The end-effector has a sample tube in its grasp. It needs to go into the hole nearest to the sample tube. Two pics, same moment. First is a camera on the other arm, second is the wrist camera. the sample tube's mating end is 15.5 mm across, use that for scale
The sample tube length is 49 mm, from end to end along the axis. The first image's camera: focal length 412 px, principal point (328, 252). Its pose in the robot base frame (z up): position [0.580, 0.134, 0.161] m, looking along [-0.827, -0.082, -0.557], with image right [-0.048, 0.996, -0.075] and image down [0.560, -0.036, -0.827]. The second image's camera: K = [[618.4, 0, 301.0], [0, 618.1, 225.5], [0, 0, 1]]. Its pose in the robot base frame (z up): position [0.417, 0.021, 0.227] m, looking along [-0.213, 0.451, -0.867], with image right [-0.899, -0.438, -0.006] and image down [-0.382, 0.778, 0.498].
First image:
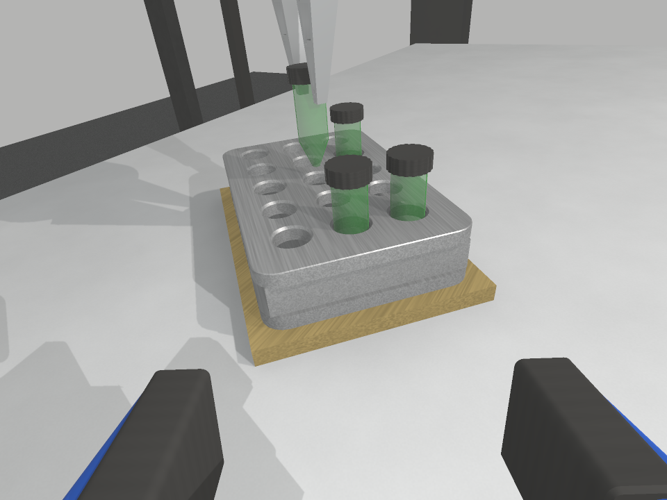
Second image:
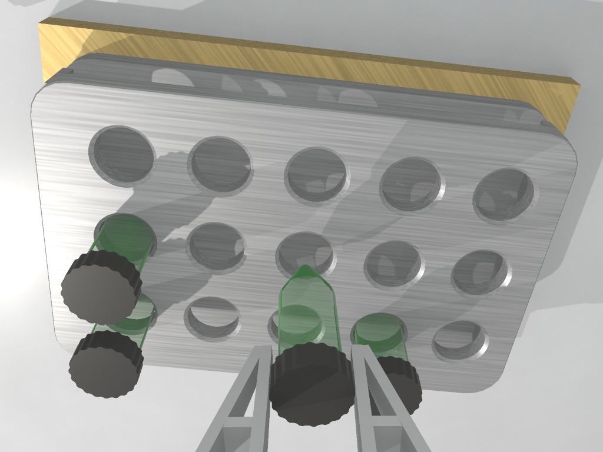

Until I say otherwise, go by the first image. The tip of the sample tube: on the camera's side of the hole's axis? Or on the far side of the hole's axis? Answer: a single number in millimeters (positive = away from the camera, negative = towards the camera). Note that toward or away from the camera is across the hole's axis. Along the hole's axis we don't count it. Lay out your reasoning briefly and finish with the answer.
The first image: tip at (316, 165), hole at (318, 177)
The second image: tip at (305, 269), hole at (306, 258)
Let g be the gap along the axis, d the offset away from the first image's camera, and s the offset to the right in the first image
s ≈ -0.3 mm
In the first image it looks 6.4 mm out along the axis: 0.92 g + 0.4 d = 6.4
In the second image it looks -0.2 mm across the axis (right is positive): 0.94 d - 0.34 s = -0.2
Solving: g = 7.1 mm, d = -0.3 mm
So: -0.3
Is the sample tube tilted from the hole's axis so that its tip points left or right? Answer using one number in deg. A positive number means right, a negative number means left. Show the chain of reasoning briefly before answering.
Tip at (316, 165)
30 mm back along its center line: (310, 107)
If it were straight, that would be at (310, 108)
The difference has a component of 0.0 px left
At about 2.03 px/mm, that's 0.0 / 2.03 = 0.0 mm
Its rear end leans asin(0.0 / 30) = 0° that way
So: 0
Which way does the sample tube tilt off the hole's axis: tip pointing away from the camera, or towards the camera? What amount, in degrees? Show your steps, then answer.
Tip at (316, 165)
30 mm back along its center line: (310, 107)
If it were straight, that would be at (310, 108)
The difference has a component of 0.6 px away from the camera
At about 0.53 px/mm, that's 0.6 / 0.53 = 1.1 mm
Its rear end leans asin(1.1 / 30) = 2° that way, so its tip points towards the camera
So: towards, 2°
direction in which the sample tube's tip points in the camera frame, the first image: [0.08, 0.85, 0.53]
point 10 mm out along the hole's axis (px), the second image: (306, 276)
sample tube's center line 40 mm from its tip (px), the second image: (310, 366)
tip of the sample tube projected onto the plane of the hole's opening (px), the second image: (305, 256)
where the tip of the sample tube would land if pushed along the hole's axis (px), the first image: (317, 178)
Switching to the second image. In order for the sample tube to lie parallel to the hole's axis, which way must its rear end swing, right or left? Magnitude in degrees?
left, 2°
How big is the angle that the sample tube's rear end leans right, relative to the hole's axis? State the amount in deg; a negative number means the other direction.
2
